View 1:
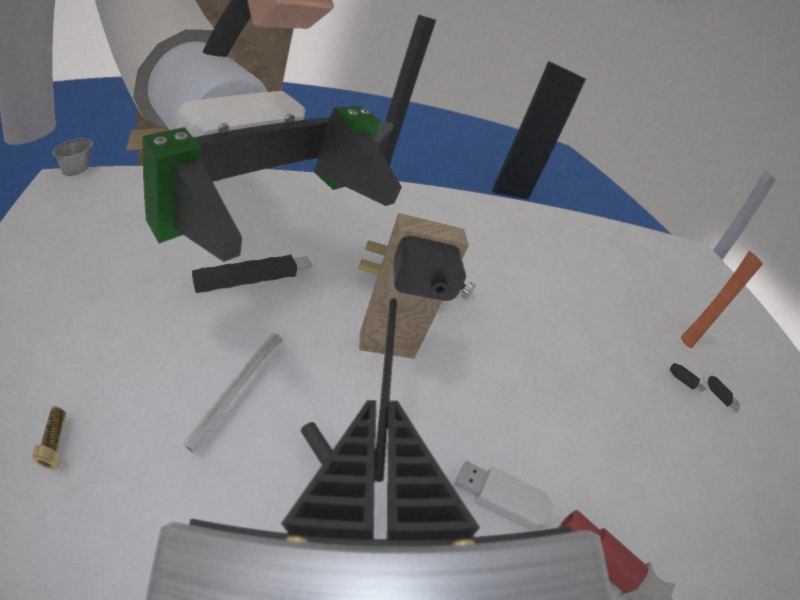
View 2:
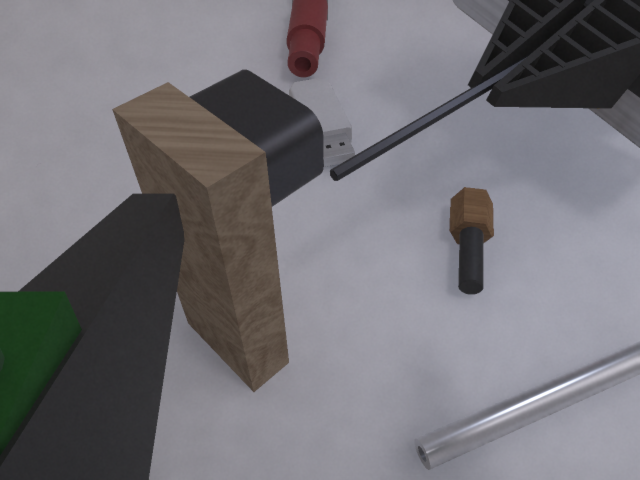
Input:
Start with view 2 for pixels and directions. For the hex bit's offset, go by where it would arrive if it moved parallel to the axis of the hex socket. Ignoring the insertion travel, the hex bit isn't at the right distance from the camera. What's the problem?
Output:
It's too close to the camera.
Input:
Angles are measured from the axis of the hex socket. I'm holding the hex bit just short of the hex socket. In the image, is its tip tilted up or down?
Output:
Up
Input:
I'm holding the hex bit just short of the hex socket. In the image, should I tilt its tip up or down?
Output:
Down
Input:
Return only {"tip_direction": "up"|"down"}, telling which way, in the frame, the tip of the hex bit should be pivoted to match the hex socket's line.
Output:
{"tip_direction": "down"}
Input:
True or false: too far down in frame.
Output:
True
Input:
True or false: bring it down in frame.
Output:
False
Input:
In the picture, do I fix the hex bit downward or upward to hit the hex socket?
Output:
Fix it upward in the picture.
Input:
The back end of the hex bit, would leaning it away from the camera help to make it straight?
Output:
Yes
